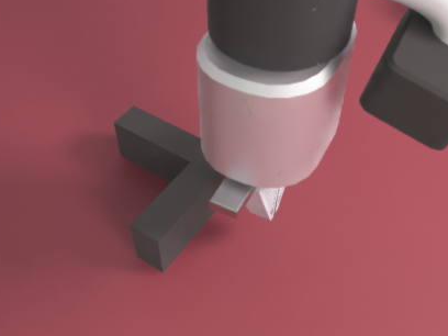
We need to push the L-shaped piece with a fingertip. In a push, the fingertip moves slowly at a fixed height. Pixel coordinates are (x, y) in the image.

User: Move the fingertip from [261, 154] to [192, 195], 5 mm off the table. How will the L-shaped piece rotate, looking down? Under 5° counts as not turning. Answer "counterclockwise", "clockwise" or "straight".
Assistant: clockwise
